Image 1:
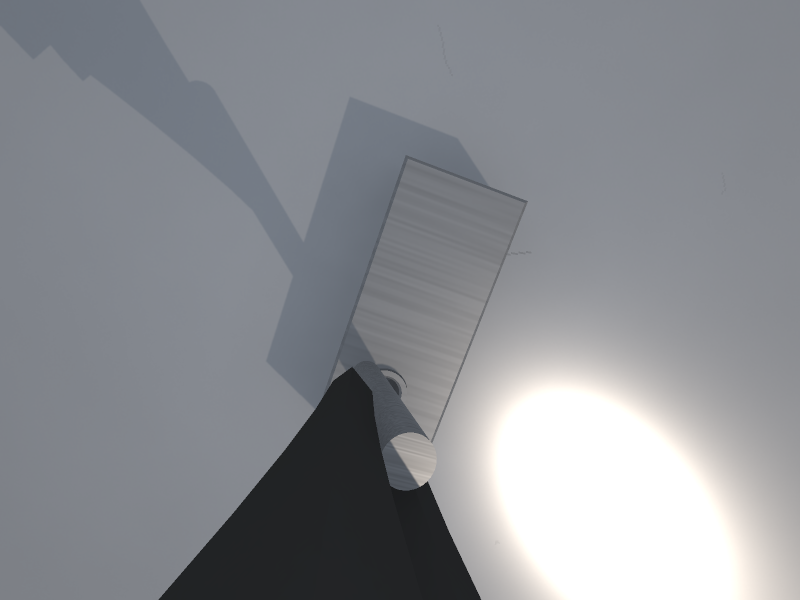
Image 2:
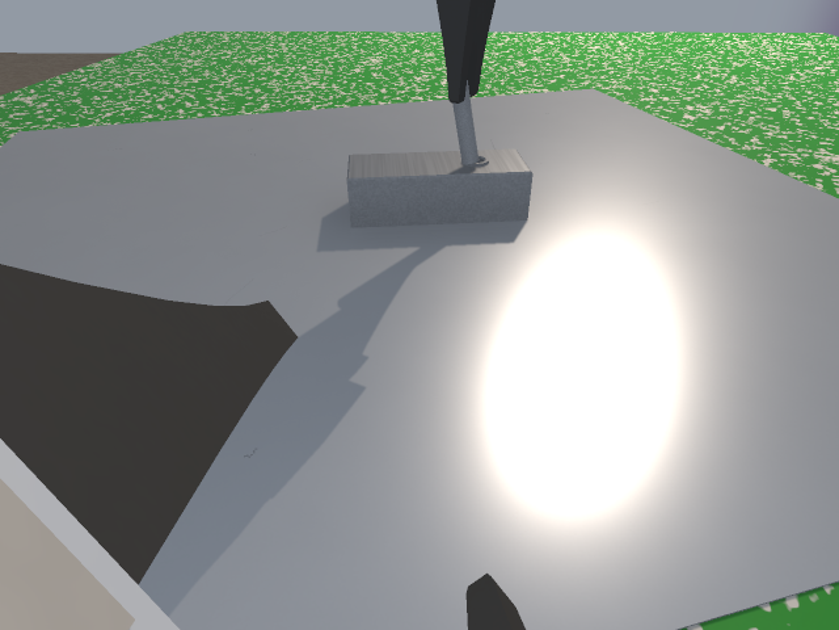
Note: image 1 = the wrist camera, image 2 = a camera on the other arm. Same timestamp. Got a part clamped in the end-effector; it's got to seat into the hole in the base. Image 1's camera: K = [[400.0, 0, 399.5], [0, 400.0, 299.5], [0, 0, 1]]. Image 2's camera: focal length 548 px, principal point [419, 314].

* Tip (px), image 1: [365, 375]
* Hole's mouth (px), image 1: [383, 392]
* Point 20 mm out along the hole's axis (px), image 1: [382, 427]
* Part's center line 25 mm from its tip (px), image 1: [379, 402]
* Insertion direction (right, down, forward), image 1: [-0.02, -0.16, 0.99]
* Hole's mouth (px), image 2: [475, 159]
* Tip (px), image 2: [470, 161]
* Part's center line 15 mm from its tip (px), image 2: [465, 129]
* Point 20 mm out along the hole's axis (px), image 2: [477, 116]
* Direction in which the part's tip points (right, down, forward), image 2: [0.19, 0.86, 0.47]
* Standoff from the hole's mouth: 1.0 mm
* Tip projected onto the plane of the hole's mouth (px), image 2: [470, 163]
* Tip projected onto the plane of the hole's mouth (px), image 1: [366, 374]
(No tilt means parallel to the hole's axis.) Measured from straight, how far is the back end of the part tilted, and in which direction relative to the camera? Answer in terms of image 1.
8°, toward the camera
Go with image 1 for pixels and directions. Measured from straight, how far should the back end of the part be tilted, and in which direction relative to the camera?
8°, away from the camera
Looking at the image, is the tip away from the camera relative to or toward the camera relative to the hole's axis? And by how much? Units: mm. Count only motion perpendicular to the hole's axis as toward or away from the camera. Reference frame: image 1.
4.8 mm toward
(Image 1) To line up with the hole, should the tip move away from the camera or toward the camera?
Away
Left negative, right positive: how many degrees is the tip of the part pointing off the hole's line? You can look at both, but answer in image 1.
-9°
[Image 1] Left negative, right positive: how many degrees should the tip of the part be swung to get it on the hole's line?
9°
